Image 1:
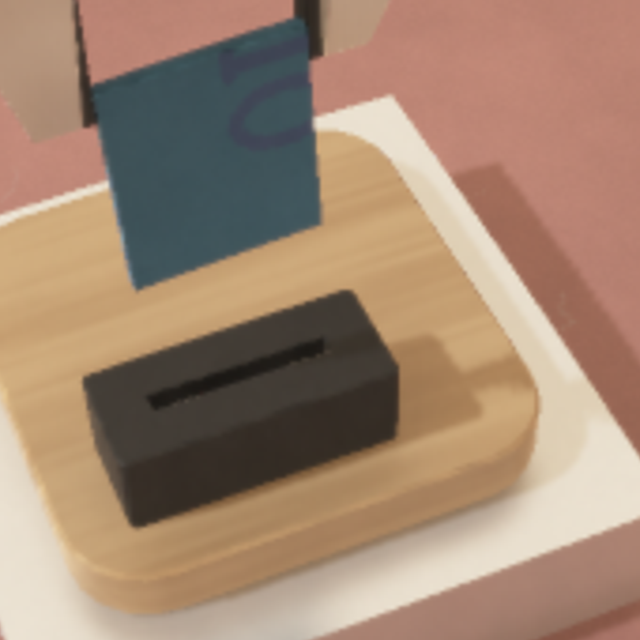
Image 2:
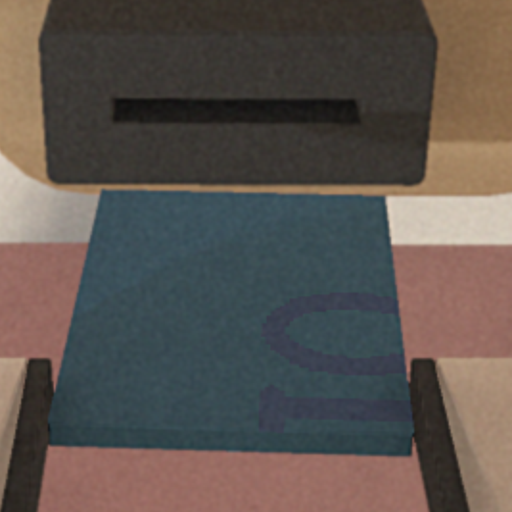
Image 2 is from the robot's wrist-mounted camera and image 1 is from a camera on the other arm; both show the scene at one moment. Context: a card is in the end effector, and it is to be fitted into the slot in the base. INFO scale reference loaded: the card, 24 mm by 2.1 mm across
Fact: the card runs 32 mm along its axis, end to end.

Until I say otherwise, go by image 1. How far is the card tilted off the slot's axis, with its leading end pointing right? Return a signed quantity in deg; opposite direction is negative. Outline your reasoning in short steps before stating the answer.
Leading end at (226, 252)
30 mm back along its center line: (199, 67)
If it were straight, that would be at (208, 58)
The difference has a component of 9.9 px left
At about 9.44 px/mm, that's 9.9 / 9.44 = 1.0 mm
Its back end leans asin(1.0 / 30) = 2° that way, so its leading end points right
Answer: +2

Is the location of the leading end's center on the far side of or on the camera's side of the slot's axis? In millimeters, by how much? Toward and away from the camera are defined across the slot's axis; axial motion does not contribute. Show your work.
Image 1: leading end at (226, 252), slot at (239, 372)
Image 2: leading end at (242, 201), slot at (237, 111)
Let g be the gap along the axis, d the offset away from image 1's camera, and s the offset to the right in image 1
s ≈ -0.2 mm
In image 1 it looks 14.4 mm out along the axis: 0.65 g + 0.76 d = 14.4
In image 2 it looks 7.6 mm out along the axis: 0.4 g - 0.86 d + 0.32 s = 7.6
Solving: g = 21.1 mm, d = 0.9 mm
Answer: Far side, 0.9 mm

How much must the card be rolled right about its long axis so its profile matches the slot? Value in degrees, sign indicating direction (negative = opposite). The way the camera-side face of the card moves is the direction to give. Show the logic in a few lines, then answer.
Across its leading end, its midline runs from (132, 286) to (319, 219)
Matched to the slot, that would run from (132, 286) to (319, 220)
So it's rolled about 0°
Answer: 0

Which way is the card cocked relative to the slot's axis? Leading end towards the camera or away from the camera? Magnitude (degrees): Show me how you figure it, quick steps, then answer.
Leading end at (226, 252)
30 mm back along its center line: (199, 67)
If it were straight, that would be at (208, 58)
The difference has a component of 8.2 px towards the camera
At about 5.86 px/mm, that's 8.2 / 5.86 = 1.4 mm
Its back end leans asin(1.4 / 30) = 3° that way, so its leading end points away from the camera
Answer: Away, 3 degrees

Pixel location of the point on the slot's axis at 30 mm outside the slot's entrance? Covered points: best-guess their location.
(224, 204)

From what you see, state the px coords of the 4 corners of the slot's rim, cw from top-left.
(146, 395), (323, 336), (331, 349), (153, 409)

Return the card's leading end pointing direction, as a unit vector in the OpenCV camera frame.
[0.07, 0.49, 0.87]

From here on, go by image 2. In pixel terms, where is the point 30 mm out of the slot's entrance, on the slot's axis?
(243, 265)

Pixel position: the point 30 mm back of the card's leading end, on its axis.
(230, 422)

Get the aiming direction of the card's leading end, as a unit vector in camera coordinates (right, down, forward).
[0.05, -0.55, 0.83]

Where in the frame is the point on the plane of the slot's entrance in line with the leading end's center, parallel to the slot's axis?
(238, 102)

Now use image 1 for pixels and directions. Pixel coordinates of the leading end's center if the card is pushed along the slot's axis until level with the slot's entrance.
(237, 366)
